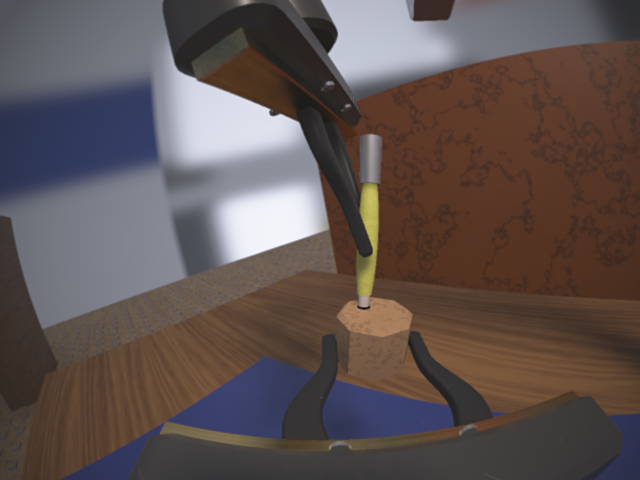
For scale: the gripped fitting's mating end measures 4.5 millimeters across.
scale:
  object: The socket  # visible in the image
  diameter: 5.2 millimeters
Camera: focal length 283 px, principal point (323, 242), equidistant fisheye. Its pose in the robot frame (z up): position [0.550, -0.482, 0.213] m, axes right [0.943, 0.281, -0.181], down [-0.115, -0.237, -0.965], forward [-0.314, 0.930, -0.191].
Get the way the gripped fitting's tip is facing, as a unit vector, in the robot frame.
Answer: [-0.18, -0.17, -0.97]
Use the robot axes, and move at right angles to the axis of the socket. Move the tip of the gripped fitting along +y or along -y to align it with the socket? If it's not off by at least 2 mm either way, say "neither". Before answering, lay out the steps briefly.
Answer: Move right ≈ 0.2 mm, along [0.97, 0.12, -0.19]
Move to the far side ≈ -0.1 mm, along [-0.12, 0.99, 0.02]
y: 0.2 × 0.12 + -0.1 × 0.99 = -0.1 mm
Answer: neither
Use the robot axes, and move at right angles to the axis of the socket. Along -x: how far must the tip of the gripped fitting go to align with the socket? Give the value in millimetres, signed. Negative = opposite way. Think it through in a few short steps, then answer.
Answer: Move right ≈ 0.2 mm, along [0.97, 0.12, -0.19]
Move to the far side ≈ -0.1 mm, along [-0.12, 0.99, 0.02]
x: 0.2 × 0.97 + -0.1 × -0.12 = 0.2 mm
Answer: -0.2
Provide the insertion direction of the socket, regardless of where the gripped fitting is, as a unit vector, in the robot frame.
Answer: [-0.19, 0.00, -0.98]
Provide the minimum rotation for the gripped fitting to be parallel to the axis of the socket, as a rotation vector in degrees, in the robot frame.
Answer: [9, 0, -2]
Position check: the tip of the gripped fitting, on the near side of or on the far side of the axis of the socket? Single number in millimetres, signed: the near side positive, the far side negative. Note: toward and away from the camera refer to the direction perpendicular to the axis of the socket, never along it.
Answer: -0.1
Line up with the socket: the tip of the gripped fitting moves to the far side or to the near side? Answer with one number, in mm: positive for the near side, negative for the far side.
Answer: +0.1
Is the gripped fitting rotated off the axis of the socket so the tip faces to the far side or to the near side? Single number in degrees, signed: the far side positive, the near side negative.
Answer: -10
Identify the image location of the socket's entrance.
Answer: (363, 306)
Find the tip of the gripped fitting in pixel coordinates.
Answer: (363, 305)
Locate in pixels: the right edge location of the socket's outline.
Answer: (369, 307)
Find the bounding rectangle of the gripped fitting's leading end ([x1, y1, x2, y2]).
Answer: [358, 303, 368, 307]
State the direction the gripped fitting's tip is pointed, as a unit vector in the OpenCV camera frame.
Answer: [-0.04, 1.00, 0.09]
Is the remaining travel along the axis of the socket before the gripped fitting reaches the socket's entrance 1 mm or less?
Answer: yes
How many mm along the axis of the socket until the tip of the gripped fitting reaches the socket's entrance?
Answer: 0.5 mm
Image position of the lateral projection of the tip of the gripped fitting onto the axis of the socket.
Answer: (363, 305)
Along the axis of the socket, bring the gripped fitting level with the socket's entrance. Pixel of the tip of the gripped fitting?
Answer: (363, 306)
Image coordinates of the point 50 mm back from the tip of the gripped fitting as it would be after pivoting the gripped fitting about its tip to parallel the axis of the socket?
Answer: (368, 181)
